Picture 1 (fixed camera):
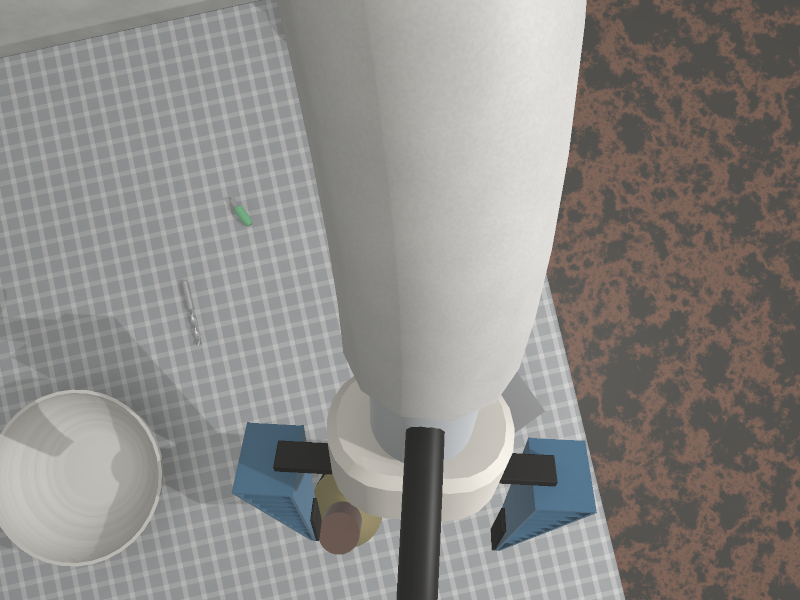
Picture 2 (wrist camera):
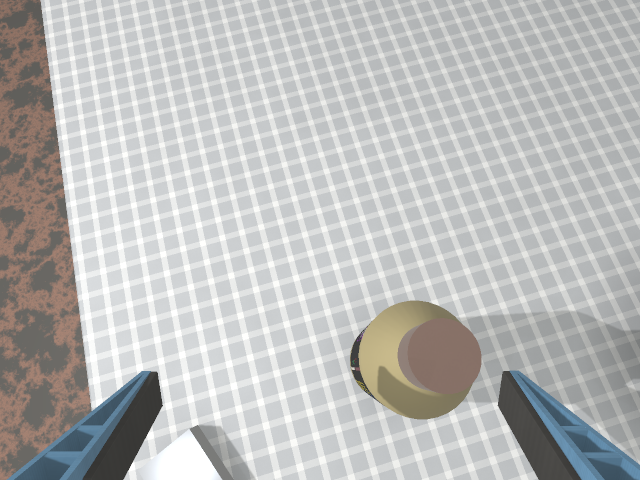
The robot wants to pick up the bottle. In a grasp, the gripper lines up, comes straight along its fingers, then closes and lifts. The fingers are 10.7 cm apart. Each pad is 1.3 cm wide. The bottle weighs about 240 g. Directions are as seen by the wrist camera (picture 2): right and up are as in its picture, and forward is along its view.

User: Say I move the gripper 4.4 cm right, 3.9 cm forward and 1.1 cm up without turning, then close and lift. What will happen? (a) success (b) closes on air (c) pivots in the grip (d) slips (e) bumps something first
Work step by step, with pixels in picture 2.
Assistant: Open fingertips: (304, 327) and (567, 326)
Their height above the table: 15.7 cm
Way in: clear.
The fingers overlap it by 1.5 cm from their tips.
Width at the pads: 2.7 cm
Once gripped, the pads press on it head-on.
Weight: about 240 g
Center of mass: (402, 359)
The pads can hold that.
Answer: a

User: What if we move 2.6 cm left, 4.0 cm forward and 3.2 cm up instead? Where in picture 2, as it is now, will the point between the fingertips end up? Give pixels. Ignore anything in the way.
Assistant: (264, 275)

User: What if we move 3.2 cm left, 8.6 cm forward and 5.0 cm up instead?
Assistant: (264, 233)

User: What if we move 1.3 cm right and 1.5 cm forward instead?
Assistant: (366, 373)

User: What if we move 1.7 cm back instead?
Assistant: (330, 409)
